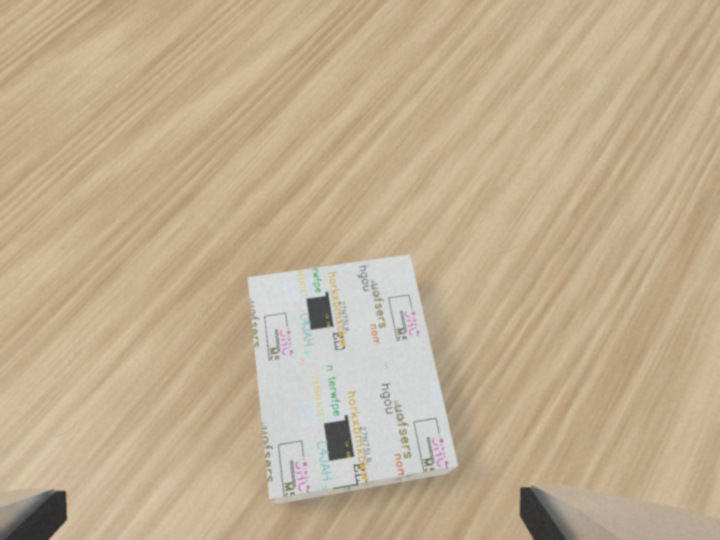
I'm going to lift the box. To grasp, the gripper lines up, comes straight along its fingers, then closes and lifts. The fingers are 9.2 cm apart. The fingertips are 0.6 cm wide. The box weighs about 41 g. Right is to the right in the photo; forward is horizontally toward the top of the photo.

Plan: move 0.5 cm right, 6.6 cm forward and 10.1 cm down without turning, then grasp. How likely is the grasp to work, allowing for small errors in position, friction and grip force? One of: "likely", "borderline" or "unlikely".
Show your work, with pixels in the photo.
Open fingertips: (221, 344) and (447, 343)
Their height above the table: 2.2 cm
Way in: clear.
The fingers overlap it by 0.8 cm from their tips.
Width at the pads: 7.0 cm
Once gripped, the pads press on it about 10° from head-on.
Weight: about 41 g
Center of mass: (346, 374)
The pads can hold that.
Answer: likely
